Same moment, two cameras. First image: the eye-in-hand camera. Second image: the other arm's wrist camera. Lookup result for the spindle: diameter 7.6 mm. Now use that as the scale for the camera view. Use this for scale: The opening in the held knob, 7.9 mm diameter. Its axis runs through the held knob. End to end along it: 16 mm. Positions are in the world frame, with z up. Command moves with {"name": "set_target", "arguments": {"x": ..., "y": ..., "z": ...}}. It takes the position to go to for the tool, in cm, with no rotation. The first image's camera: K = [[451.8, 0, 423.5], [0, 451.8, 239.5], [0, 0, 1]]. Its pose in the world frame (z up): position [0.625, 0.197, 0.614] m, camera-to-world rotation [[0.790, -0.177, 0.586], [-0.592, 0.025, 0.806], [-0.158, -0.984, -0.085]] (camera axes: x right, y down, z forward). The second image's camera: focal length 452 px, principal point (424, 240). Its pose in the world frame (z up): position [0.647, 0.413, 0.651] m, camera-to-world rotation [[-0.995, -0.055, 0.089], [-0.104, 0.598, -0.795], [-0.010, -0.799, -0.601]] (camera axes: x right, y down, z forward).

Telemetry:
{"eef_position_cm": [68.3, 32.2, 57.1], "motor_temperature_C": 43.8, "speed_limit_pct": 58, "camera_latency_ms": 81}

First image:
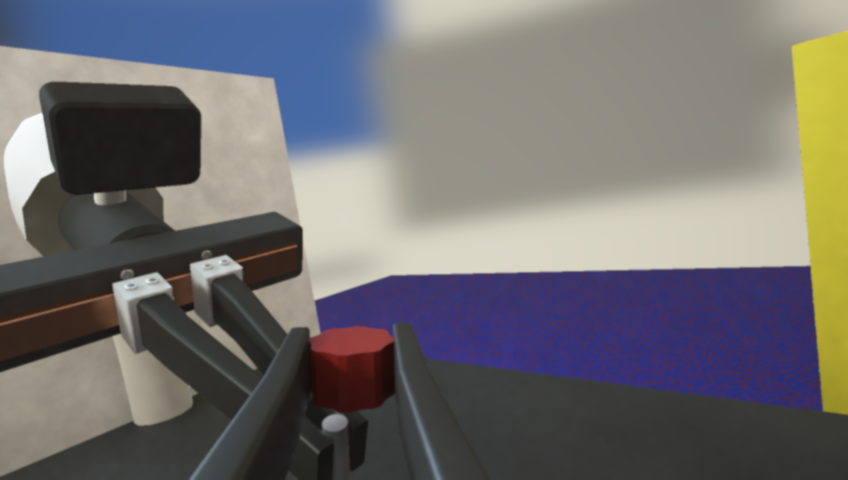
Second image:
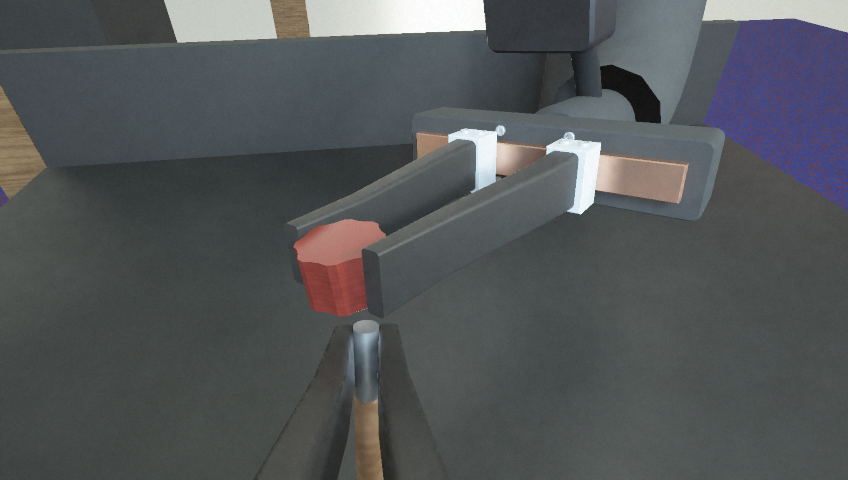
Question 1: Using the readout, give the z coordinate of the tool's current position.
57.1 cm
